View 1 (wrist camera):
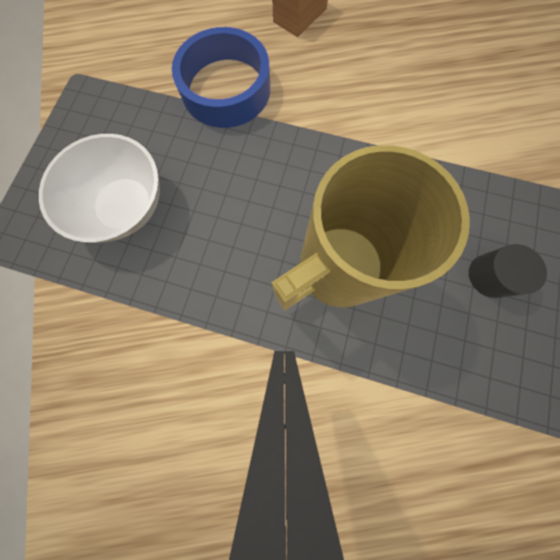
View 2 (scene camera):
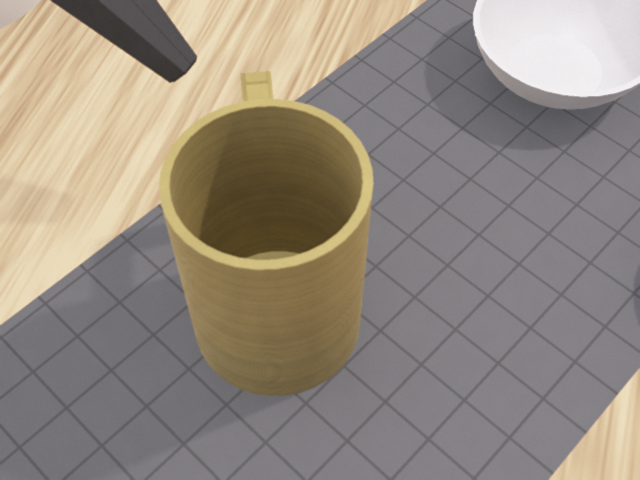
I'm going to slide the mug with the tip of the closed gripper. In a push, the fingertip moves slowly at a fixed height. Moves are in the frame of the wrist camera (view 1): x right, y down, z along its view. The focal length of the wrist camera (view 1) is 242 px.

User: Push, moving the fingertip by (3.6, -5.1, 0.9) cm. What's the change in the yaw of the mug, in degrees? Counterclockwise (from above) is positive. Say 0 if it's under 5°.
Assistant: 0

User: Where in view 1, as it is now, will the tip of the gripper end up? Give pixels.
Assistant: (347, 261)

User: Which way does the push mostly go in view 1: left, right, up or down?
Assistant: up

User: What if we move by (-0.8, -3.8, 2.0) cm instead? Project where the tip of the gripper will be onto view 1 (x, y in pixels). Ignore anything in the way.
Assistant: (270, 283)

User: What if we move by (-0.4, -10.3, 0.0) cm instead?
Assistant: (276, 161)

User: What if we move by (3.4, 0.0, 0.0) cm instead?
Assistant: (348, 356)
